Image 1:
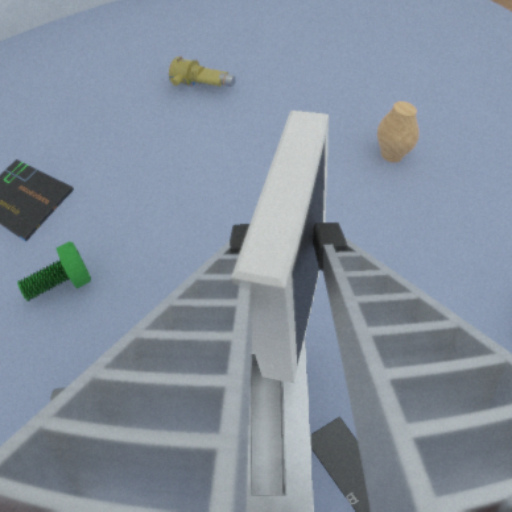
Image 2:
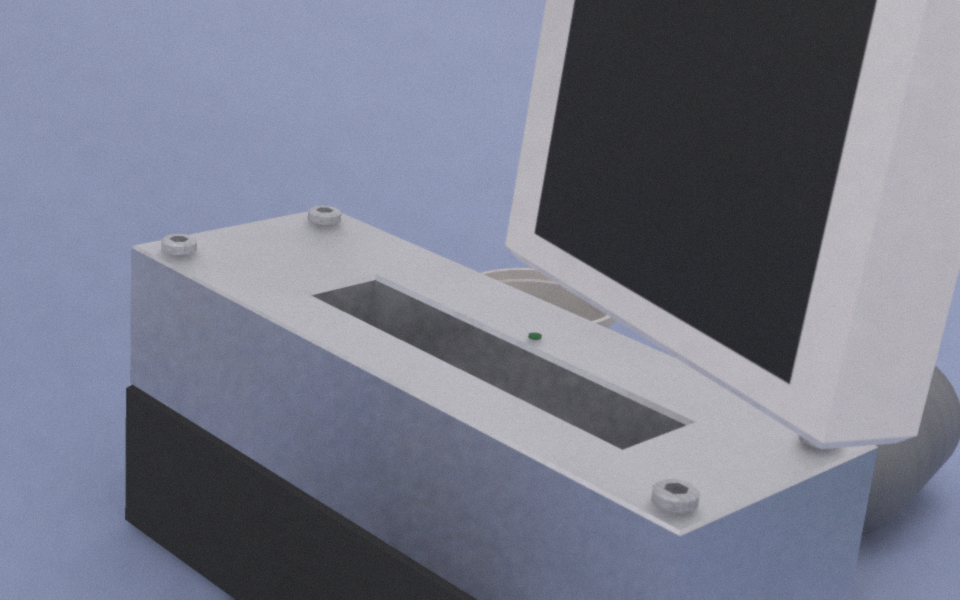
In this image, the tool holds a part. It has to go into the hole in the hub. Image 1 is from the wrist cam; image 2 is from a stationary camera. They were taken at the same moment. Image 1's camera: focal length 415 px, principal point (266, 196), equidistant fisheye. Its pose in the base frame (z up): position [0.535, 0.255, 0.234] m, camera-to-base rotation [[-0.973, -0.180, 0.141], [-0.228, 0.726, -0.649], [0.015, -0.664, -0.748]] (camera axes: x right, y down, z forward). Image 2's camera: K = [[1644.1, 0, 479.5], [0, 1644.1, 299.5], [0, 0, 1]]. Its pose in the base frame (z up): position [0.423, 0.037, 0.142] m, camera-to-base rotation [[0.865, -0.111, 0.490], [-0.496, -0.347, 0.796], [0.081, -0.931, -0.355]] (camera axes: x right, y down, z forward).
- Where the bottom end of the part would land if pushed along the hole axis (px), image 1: (292, 329)
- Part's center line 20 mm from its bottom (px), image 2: (718, 175)
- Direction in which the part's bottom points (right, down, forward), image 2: [-0.16, 0.94, 0.29]
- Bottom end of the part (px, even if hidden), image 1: (295, 311)
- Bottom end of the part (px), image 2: (684, 340)
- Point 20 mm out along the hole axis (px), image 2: (497, 220)
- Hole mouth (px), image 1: (267, 421)

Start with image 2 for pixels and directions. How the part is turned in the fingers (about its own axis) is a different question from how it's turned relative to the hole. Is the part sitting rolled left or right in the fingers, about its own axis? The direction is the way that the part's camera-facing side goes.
Left

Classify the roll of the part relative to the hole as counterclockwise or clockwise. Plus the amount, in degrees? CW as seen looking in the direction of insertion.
15° clockwise
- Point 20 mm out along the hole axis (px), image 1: (268, 413)
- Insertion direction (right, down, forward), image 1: [-0.01, 0.66, 0.75]
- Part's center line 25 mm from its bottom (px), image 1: (294, 283)
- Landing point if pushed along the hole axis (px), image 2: (663, 494)

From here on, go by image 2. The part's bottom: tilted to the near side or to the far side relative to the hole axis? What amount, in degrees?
4° to the near side

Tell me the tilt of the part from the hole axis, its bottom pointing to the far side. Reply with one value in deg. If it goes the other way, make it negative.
-4

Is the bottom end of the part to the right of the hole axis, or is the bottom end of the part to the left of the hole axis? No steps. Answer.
Right

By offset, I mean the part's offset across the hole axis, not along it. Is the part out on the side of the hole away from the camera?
No

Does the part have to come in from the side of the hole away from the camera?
No
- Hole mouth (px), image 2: (485, 352)

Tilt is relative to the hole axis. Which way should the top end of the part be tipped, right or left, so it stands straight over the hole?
It should be tipped left.

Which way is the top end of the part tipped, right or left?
It's tipped right.
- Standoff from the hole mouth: 20.3 mm
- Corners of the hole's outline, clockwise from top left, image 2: (308, 291), (375, 275), (688, 421), (622, 446)
